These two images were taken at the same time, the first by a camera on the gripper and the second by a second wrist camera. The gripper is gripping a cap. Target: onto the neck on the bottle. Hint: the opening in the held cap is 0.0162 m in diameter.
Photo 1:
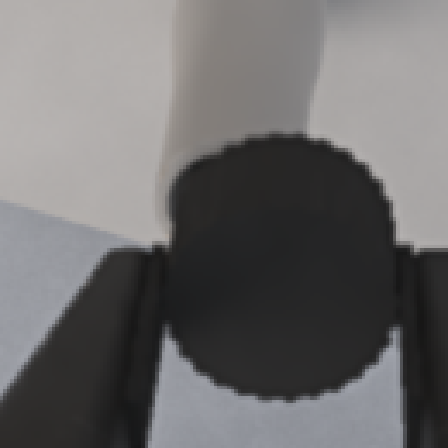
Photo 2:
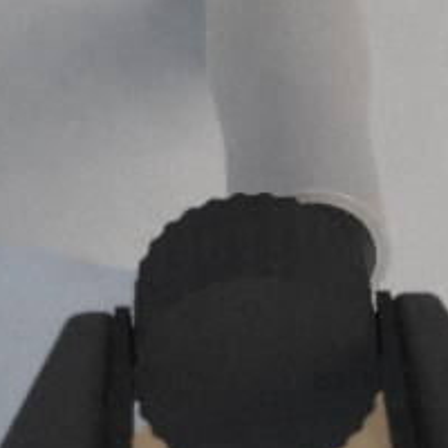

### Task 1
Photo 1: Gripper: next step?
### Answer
Shift the cap 5.4 mm left and 0.7 mm farther from the camera. Then slide it straight on.
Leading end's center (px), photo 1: [284, 230]
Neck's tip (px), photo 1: [229, 207]
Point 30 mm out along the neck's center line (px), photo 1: [208, 396]
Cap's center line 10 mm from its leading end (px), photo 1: [281, 289]
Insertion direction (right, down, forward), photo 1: [0.00, -0.58, 0.81]
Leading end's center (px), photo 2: [252, 292]
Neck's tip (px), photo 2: [310, 259]
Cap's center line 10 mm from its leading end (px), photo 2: [256, 359]
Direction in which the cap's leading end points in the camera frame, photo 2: [-0.05, -0.55, 0.83]
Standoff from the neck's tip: 4.6 mm
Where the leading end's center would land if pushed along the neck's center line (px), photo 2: [250, 264]
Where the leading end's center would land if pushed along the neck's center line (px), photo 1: [286, 205]
